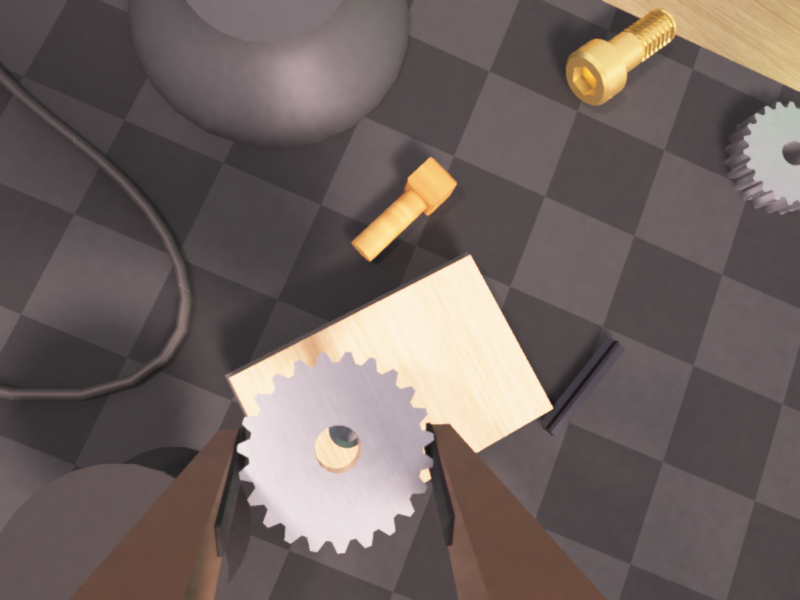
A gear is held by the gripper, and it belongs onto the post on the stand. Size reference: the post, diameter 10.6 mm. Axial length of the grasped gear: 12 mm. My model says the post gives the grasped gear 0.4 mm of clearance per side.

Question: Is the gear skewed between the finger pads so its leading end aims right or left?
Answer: Left
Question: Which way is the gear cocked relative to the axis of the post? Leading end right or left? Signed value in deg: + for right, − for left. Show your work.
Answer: Leading end at (336, 445)
10 mm back along its center line: (337, 448)
If it were straight, that would be at (336, 450)
The difference has a component of 1.3 px right
At about 4.1 px/mm, that's 1.3 / 4.1 = 0.3 mm
Its tail end leans asin(0.3 / 10) = 2° that way, so its leading end points left
Final answer: -2
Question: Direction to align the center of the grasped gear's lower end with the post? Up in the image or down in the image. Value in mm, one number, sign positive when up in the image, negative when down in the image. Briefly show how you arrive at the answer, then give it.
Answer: Leading end at (336, 445), post at (347, 429)
Gap along the axis ≈ 7.1 mm
Pushed straight on, it lands at (336, 442)
Its miss has a component of 13.0 px down in the image
Scale that way ≈ 3.72 px/mm
Offset = 13.0 / 3.72 = 3.5 mm
Final answer: 3.5
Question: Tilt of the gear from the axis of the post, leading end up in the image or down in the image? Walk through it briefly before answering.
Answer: Leading end at (336, 445)
10 mm back along its center line: (337, 448)
If it were straight, that would be at (336, 450)
The difference has a component of 2.2 px up in the image
At about 4.18 px/mm, that's 2.2 / 4.18 = 0.5 mm
Its tail end leans asin(0.5 / 10) = 3° that way, so its leading end points down in the image
Final answer: Down
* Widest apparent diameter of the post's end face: 24 px
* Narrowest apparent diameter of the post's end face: 23 px
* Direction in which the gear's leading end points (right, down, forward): [-0.14, 0.18, 0.97]
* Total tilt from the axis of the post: 4°
